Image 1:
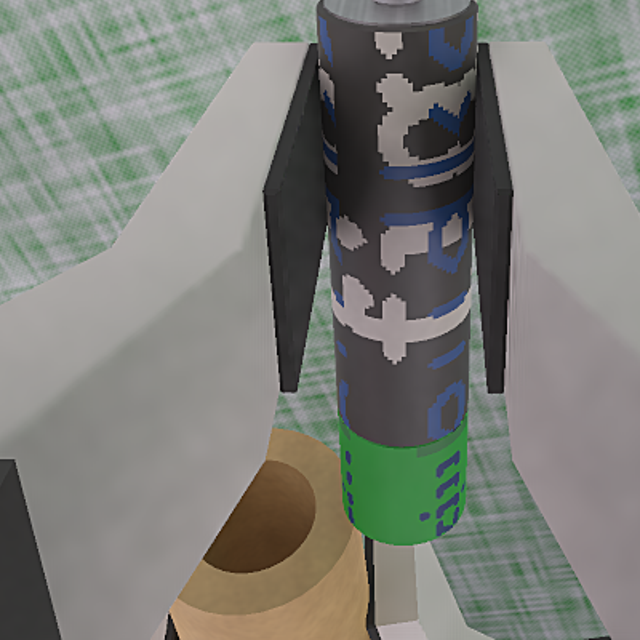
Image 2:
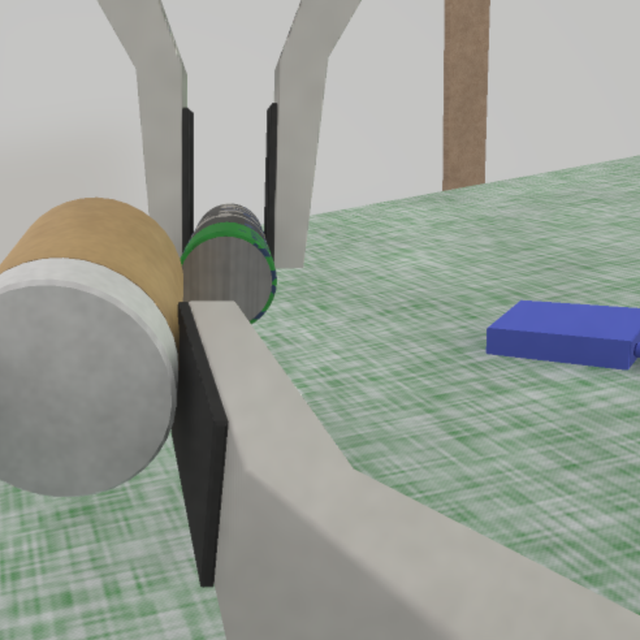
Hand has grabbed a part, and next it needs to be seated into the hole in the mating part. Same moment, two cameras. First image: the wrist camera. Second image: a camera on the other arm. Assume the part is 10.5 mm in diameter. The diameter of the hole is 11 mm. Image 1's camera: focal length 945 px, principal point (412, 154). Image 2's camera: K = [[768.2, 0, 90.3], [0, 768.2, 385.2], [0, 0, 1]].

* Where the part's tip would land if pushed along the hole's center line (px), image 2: (224, 286)
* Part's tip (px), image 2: (224, 283)
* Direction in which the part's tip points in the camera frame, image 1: [0.01, 0.89, 0.45]
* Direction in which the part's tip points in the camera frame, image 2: [-0.18, 0.29, -0.94]

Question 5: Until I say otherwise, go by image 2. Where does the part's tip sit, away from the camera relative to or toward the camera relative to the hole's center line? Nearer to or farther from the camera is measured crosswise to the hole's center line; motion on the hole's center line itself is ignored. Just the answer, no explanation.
Toward

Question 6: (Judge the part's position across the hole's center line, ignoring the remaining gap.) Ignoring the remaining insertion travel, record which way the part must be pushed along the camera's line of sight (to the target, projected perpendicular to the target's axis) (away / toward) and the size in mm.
Away, 2 mm
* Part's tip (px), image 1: (404, 498)
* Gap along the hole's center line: 1 mm

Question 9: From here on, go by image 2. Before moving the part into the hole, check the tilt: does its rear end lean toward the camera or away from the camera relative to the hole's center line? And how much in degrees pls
Away, 9°
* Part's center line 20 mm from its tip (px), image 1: (401, 306)
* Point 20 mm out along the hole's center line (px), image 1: (211, 353)
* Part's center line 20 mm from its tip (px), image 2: (226, 257)
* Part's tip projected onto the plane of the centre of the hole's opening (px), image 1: (404, 505)
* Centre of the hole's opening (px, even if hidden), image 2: (96, 284)
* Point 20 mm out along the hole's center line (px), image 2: (115, 234)
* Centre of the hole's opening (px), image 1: (252, 513)

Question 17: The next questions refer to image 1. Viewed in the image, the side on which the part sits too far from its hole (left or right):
Right

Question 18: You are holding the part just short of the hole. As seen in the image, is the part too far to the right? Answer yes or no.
Yes
